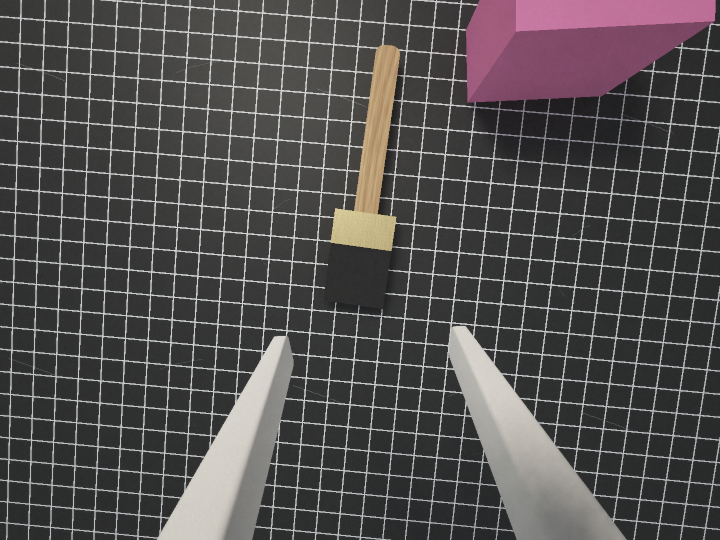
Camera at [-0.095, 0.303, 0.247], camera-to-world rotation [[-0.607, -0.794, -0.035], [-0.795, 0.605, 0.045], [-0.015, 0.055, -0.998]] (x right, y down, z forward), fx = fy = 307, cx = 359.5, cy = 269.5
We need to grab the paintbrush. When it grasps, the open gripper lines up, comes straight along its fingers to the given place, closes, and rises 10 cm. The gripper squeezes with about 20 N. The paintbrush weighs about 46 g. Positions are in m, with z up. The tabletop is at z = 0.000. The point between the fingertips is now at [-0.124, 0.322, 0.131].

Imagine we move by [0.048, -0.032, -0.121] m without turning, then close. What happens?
It's held firmly, and lifts cleanly.

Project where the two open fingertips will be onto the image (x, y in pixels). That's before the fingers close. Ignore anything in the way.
[323, 226] and [402, 221]

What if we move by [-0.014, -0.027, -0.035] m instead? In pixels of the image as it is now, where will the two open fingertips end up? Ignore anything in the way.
[368, 317] and [491, 310]

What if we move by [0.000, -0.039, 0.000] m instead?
[372, 287] and [534, 278]
